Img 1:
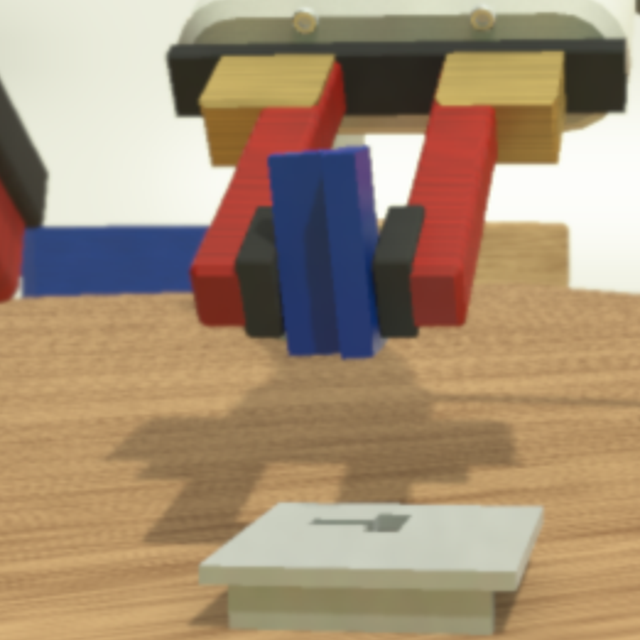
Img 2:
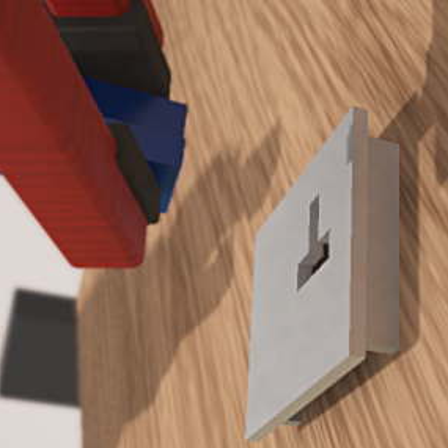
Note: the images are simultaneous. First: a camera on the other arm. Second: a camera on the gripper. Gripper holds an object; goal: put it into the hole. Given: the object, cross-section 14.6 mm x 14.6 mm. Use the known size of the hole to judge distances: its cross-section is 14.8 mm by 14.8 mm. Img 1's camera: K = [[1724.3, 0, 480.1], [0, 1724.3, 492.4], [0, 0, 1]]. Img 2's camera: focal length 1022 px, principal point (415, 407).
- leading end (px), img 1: (336, 352)
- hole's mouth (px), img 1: (358, 522)
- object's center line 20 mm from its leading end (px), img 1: (323, 225)
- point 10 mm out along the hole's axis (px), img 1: (356, 458)
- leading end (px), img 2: (180, 151)
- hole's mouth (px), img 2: (313, 236)
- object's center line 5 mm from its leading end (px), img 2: (147, 143)
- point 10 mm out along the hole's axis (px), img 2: (257, 224)
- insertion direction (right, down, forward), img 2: [0.89, 0.14, 0.43]
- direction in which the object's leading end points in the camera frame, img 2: [0.93, 0.17, 0.33]
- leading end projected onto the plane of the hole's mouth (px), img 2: (333, 189)
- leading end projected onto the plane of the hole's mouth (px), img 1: (339, 512)

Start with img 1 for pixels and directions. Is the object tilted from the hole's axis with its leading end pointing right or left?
right

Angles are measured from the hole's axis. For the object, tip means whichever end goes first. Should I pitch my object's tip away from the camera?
No.

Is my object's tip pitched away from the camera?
Yes.

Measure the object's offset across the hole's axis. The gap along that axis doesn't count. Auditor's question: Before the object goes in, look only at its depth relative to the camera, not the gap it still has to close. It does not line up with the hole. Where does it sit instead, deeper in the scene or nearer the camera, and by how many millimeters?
Deeper in the scene, 9 mm

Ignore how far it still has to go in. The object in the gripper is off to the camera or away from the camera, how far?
Away from the camera, 9 mm.
